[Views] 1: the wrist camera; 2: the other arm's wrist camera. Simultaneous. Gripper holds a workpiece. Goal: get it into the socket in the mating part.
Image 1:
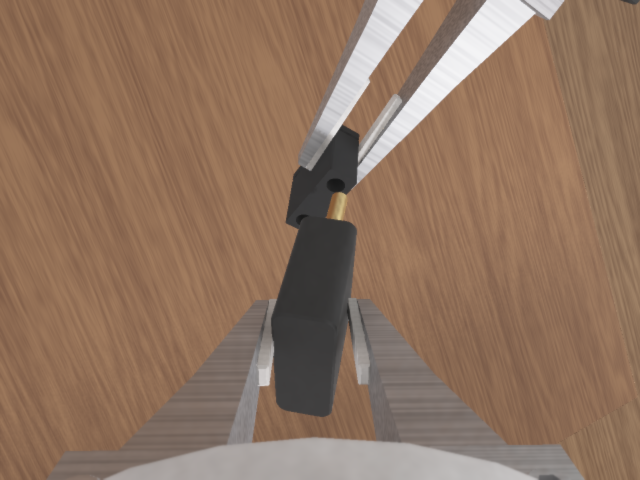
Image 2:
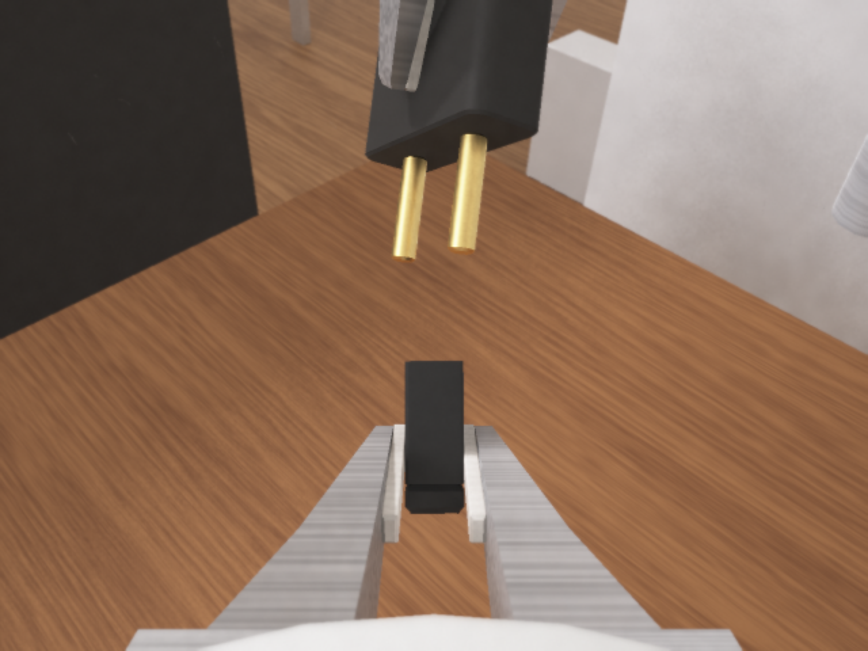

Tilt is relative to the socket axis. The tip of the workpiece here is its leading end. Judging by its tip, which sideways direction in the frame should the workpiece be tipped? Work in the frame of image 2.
Right

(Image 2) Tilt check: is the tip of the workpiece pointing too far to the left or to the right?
left

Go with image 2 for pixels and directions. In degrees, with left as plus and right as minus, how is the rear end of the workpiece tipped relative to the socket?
-7°

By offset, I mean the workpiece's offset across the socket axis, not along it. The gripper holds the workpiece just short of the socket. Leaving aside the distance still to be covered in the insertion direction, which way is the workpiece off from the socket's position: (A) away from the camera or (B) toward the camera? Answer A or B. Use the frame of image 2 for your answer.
B
